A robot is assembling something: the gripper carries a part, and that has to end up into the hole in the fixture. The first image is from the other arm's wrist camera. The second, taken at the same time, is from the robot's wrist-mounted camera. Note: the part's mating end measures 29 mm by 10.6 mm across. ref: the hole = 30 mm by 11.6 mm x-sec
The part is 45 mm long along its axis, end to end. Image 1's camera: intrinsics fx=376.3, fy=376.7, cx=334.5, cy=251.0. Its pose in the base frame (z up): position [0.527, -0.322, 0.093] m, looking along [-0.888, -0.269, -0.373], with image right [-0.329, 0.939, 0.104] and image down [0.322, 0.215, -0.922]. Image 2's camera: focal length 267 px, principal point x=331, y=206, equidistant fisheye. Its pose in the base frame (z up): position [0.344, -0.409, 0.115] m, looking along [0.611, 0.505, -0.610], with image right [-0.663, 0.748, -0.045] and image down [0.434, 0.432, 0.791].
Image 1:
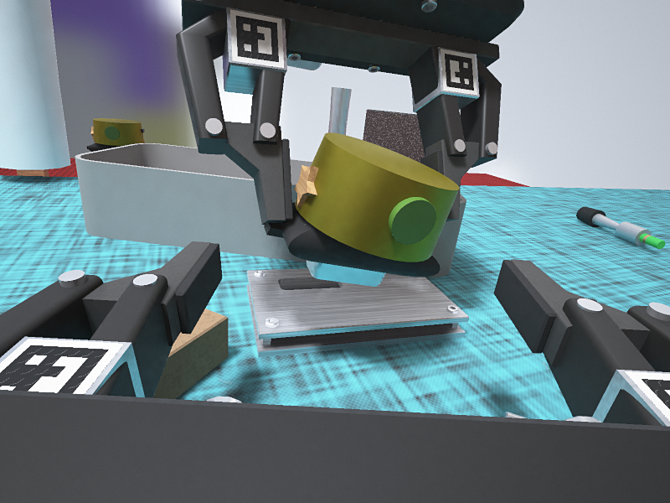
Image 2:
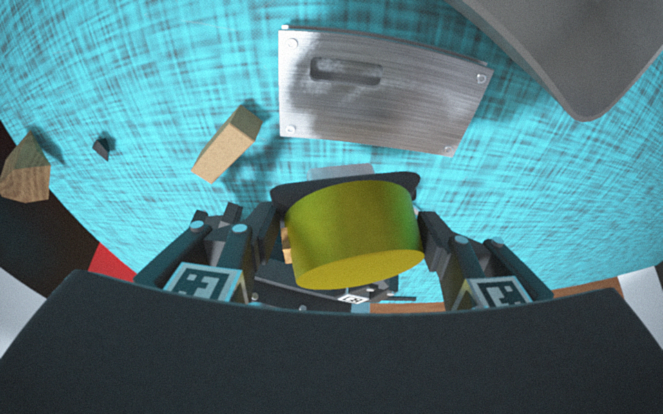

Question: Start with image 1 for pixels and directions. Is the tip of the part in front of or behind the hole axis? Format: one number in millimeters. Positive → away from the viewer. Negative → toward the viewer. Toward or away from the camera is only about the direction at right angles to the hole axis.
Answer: -34.5

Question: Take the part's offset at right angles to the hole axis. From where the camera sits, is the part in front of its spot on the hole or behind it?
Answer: in front

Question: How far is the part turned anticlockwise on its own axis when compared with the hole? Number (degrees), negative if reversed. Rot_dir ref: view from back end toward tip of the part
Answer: +3

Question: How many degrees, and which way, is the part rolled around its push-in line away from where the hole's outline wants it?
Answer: 3° counterclockwise.

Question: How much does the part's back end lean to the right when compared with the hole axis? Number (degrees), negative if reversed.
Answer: +14

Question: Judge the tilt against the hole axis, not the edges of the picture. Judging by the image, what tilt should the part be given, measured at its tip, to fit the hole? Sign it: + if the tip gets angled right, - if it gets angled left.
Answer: 14°

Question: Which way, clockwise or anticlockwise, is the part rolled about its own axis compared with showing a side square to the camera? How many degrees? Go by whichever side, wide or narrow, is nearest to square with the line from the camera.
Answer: 31 degrees anticlockwise

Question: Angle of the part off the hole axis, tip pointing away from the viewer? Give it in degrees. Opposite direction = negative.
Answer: +3

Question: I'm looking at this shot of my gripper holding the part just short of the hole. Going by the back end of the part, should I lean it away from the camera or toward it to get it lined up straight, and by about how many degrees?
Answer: Away from the camera, 3°
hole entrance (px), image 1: x=310, y=283
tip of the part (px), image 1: x=343, y=275
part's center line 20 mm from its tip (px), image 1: x=363, y=227
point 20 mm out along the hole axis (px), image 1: x=314, y=244
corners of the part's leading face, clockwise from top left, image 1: x=305, y=262, x=369, y=272, x=379, y=287, x=312, y=278
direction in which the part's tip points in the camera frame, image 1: [-0.35, 0.85, 0.40]
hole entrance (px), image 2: x=346, y=72
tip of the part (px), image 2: x=339, y=172
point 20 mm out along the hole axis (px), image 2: x=346, y=94
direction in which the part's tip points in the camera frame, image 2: [-0.17, -0.86, 0.48]
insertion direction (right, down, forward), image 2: [0.04, -0.79, 0.61]
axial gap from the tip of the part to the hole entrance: 22.3 mm
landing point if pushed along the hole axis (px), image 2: x=340, y=140
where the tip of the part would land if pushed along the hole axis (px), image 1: x=336, y=326
